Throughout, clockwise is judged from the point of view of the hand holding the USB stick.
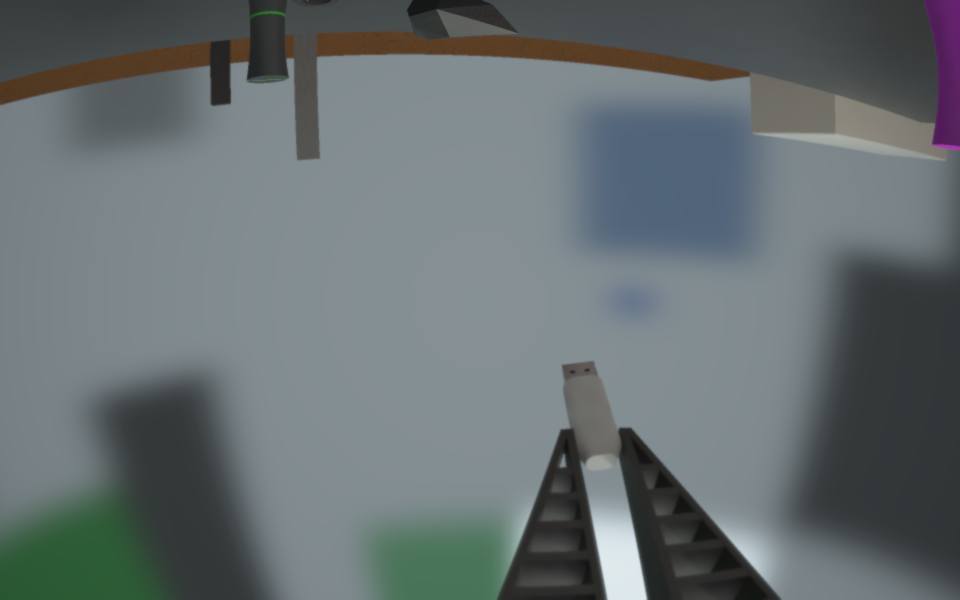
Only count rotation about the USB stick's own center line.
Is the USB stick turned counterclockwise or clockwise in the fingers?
counterclockwise
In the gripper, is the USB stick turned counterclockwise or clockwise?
counterclockwise
